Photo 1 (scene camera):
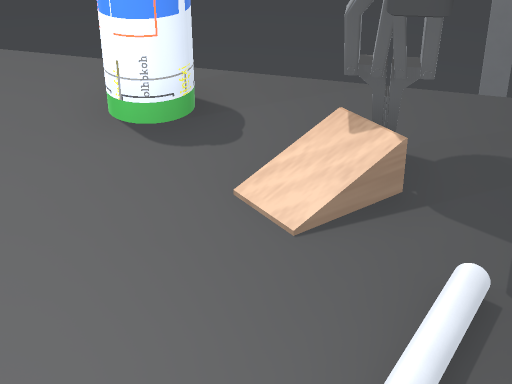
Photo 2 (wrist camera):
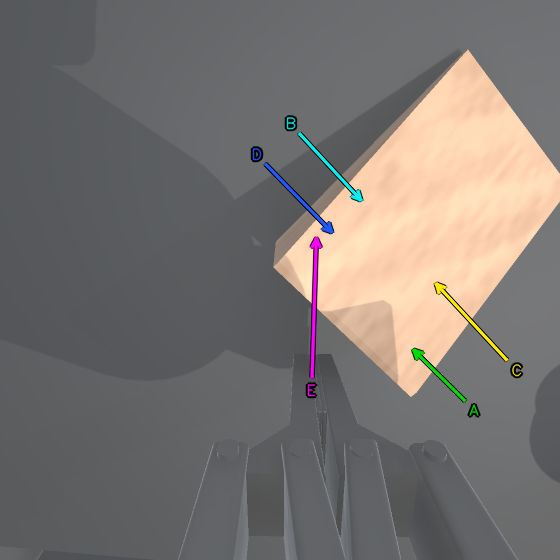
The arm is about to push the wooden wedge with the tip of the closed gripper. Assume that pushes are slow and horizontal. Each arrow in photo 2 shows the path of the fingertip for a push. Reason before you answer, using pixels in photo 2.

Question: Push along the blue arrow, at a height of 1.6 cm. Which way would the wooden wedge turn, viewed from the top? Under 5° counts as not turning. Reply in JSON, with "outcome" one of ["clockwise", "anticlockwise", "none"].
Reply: Center of mass: (401, 244)
Path: (265, 164) to (331, 231)
Looking along the push, its line passes 1.2 cm right of the center of mass.
Pushing on the right turns it counterclockwise.
Answer: {"outcome": "anticlockwise"}
